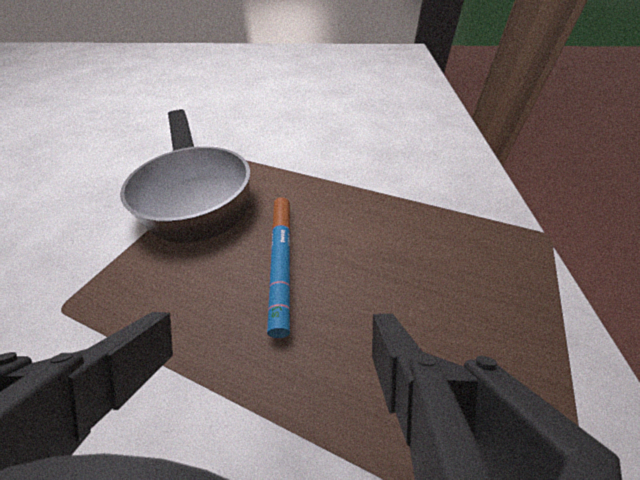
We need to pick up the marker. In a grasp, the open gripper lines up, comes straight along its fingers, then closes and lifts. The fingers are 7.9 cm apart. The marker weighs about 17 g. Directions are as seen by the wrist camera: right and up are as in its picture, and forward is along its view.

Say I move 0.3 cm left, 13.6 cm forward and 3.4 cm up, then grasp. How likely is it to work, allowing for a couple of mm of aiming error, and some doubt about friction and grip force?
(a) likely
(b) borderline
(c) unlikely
b
